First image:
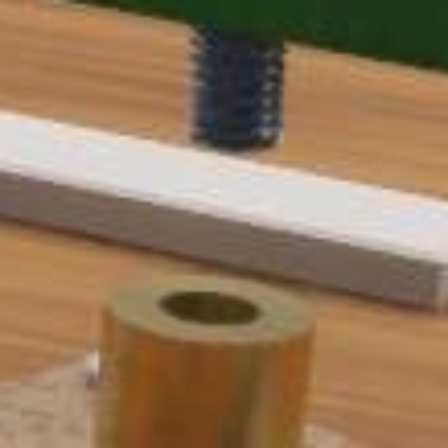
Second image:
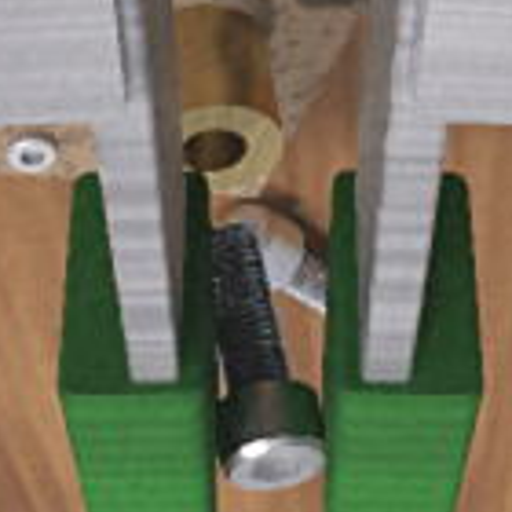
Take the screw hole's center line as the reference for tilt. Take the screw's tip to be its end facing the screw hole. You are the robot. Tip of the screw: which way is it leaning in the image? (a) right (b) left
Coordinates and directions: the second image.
b
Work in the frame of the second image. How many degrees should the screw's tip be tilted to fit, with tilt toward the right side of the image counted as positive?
4°
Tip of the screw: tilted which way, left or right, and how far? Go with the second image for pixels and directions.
4° to the left
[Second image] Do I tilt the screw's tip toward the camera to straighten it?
No.
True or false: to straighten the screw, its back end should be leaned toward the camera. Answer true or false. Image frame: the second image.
true
